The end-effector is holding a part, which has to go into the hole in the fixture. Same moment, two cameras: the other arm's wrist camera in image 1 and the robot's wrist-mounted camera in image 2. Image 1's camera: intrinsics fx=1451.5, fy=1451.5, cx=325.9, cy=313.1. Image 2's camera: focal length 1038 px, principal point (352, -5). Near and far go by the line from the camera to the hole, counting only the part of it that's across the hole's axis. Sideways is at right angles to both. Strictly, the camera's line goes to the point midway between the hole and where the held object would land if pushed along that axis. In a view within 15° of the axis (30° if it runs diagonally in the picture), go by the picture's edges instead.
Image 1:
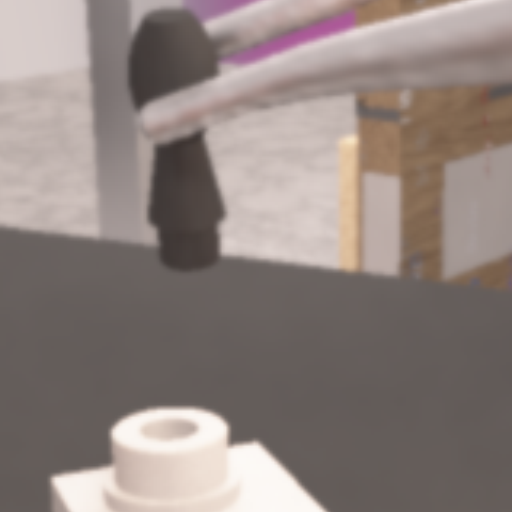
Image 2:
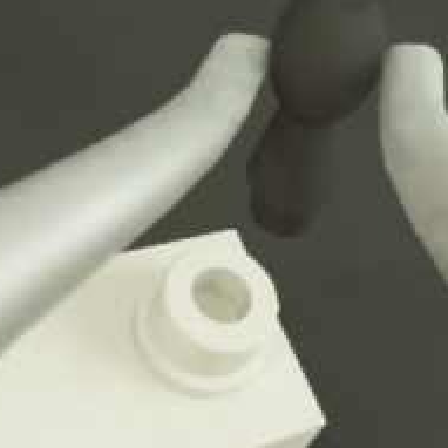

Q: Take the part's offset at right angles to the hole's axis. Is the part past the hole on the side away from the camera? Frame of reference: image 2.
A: No
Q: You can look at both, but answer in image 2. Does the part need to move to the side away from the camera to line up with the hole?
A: Yes
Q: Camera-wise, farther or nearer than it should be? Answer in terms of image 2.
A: Nearer
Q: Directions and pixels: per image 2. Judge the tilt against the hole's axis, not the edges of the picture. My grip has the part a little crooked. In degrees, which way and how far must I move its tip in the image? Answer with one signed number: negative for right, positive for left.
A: 10°
